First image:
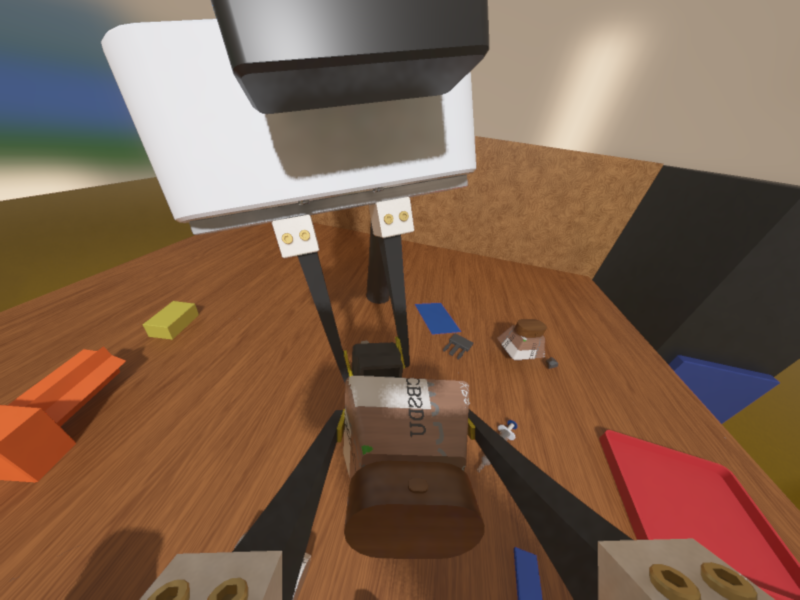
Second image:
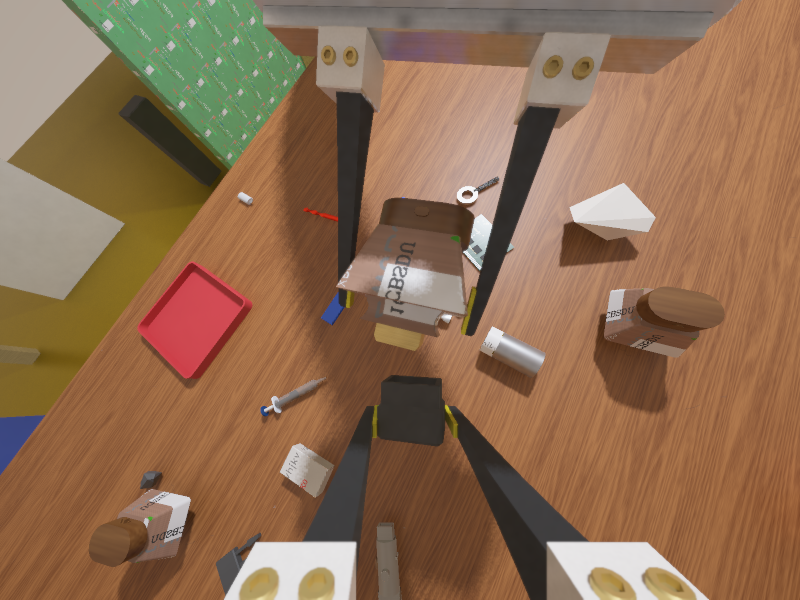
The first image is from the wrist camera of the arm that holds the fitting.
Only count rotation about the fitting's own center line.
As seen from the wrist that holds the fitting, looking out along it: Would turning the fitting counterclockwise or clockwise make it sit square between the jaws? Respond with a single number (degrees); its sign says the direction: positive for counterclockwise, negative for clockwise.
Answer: 4

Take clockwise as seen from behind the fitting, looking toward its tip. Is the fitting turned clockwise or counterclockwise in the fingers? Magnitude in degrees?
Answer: 4 deg clockwise
